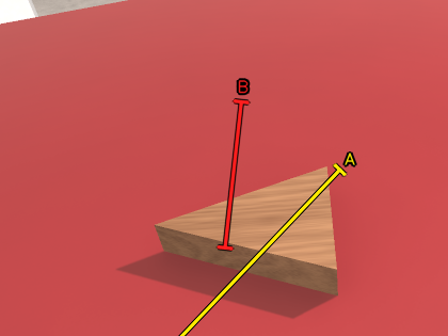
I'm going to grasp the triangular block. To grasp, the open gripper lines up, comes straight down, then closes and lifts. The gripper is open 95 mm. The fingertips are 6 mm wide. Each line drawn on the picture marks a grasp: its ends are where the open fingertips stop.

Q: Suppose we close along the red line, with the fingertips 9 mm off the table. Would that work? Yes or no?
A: No
